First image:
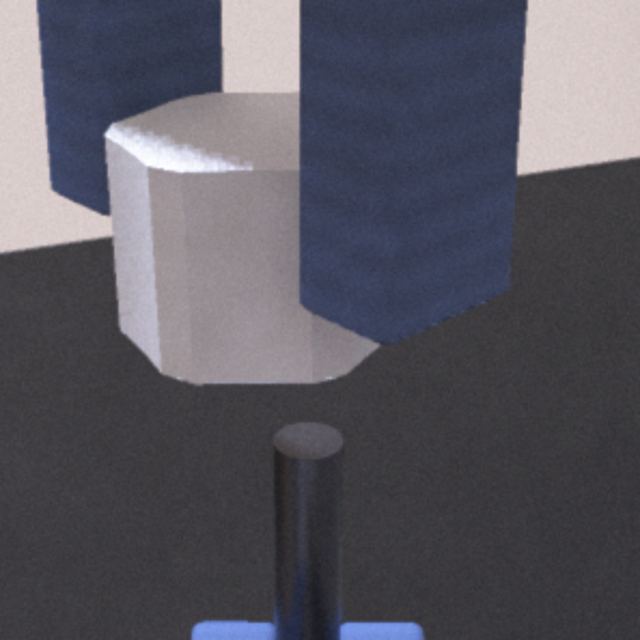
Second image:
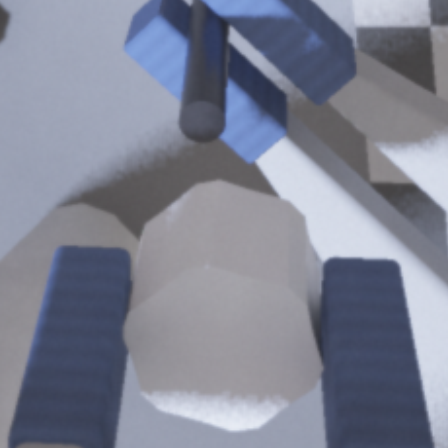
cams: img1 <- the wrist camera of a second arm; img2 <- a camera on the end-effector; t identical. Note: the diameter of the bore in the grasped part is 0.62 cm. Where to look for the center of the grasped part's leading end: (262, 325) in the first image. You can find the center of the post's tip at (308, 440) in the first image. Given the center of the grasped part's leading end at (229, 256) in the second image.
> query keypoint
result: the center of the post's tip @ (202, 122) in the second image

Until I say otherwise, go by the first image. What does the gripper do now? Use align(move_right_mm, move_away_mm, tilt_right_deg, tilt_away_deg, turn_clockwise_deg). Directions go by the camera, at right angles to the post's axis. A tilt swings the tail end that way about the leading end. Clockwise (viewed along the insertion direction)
align(3.6, 8.5, 1, -1, 0)
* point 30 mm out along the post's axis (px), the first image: (309, 97)
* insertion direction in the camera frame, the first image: [0.01, 0.93, 0.37]
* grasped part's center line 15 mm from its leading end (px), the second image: (222, 349)
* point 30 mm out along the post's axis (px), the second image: (190, 279)
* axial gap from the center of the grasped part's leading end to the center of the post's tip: 15 mm
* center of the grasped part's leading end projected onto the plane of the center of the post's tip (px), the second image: (231, 181)
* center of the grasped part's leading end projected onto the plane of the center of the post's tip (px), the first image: (264, 498)
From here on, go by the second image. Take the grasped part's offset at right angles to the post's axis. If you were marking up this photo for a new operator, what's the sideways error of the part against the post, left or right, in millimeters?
Right, 4 mm
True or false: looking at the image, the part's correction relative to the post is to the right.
False
